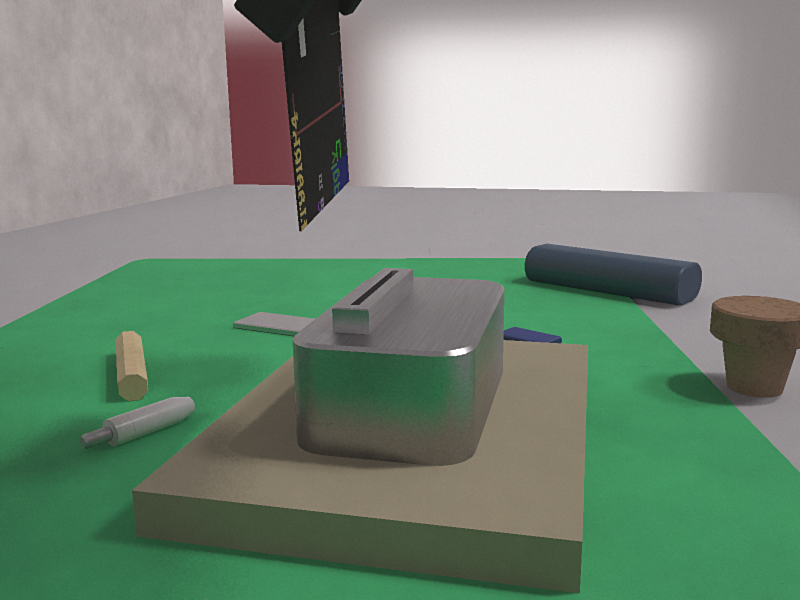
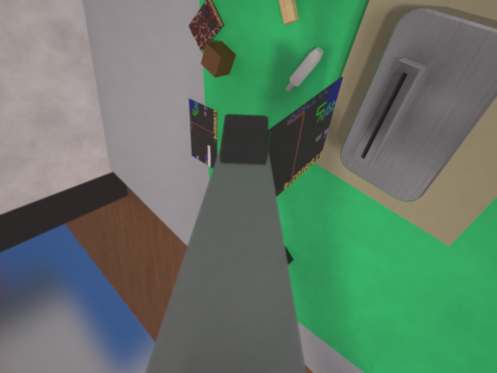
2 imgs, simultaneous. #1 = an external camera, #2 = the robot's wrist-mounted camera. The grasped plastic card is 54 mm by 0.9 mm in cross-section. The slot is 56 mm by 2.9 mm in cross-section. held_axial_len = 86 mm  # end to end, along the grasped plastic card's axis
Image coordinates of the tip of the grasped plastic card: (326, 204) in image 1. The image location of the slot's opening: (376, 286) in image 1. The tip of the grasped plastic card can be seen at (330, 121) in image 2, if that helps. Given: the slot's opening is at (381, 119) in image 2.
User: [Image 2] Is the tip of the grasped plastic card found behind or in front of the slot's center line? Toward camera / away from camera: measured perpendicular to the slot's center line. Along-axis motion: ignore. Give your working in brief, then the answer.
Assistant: Image 2: tip at (330, 121), slot at (381, 119)
Image 1: tip at (326, 204), slot at (376, 286)
Let g be the gap along the axis, d the offset away from image 2's camera, and s the offset downward in image 2
s ≈ -13.8 mm
In image 2 it looks 21.9 mm out along the axis: 0.43 g + 0.9 d + 0.07 s = 21.9
In image 1 it looks 29.5 mm out along the axis: 0.97 g - 0.14 d - 0.17 s = 29.5
Solving: g = 29.6 mm, d = 11.3 mm
Answer: behind
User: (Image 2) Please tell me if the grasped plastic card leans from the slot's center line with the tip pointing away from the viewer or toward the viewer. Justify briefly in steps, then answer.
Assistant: Tip at (330, 121)
50 mm back along its center line: (273, 168)
If it were straight, that would be at (274, 149)
The difference has a component of 11.7 px away from the viewer
At about 1.52 px/mm, that's 11.7 / 1.52 = 7.7 mm
Its rear end leans asin(7.7 / 50) = 9° that way, so its tip points toward the viewer
Answer: toward
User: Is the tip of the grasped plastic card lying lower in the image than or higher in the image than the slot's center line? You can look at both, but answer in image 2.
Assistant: higher
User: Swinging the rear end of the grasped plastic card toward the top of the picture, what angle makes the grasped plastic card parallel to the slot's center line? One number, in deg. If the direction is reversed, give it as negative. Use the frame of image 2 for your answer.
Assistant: 8
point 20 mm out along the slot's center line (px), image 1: (375, 231)
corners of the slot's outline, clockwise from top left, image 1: (350, 304), (392, 270), (399, 270), (358, 305)
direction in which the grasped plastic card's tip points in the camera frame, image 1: [0.03, 0.90, 0.43]
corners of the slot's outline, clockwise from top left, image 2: (402, 72), (407, 74), (364, 159), (360, 157)
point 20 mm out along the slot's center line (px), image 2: (366, 129)
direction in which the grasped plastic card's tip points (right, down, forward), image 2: [0.67, -0.56, 0.48]
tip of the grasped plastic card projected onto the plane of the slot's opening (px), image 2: (354, 108)
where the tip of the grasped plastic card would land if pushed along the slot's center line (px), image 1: (329, 284)
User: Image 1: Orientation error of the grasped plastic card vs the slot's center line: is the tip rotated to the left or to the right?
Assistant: right
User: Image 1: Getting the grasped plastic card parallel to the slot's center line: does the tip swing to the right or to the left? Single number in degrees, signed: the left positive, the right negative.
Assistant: 2
